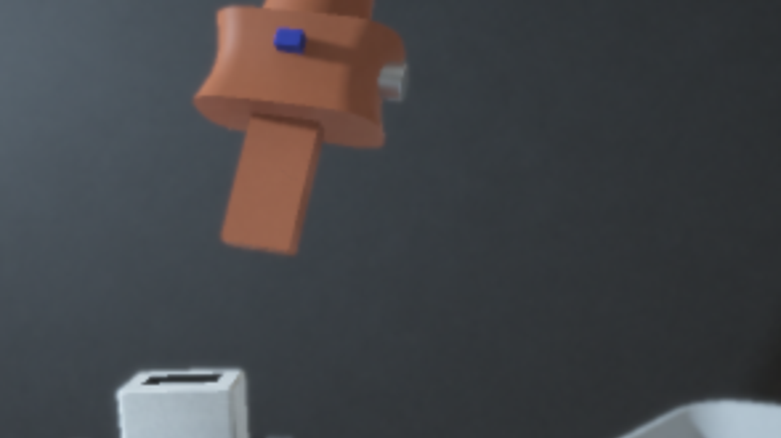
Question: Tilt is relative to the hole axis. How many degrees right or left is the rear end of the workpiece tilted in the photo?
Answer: 15° right.
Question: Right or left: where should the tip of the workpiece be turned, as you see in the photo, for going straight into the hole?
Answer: right
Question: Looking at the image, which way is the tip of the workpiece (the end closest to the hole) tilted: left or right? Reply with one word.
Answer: left
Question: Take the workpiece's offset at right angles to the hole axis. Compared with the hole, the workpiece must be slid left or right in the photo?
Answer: Left
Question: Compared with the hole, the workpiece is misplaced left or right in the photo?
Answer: Right
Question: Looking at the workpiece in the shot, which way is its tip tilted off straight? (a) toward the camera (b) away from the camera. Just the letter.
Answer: a
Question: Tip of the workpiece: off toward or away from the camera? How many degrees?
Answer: Toward, 12°
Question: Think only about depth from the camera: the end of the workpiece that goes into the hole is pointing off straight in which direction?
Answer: Toward the camera
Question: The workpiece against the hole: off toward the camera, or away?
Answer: toward the camera
